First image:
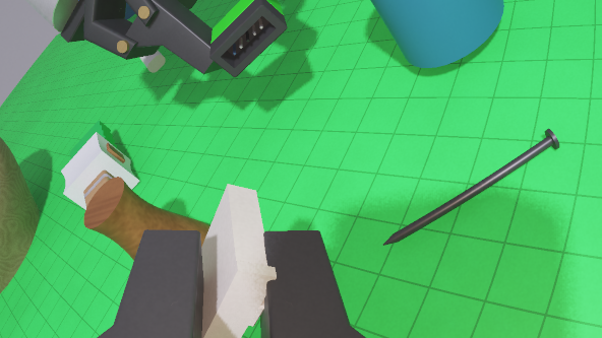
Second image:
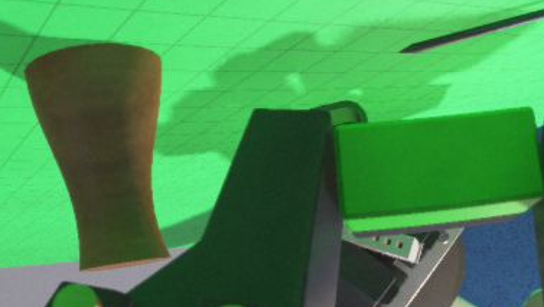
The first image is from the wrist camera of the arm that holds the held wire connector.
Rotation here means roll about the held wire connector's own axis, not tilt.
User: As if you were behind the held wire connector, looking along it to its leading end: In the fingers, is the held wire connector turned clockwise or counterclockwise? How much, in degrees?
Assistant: clockwise, 19 degrees
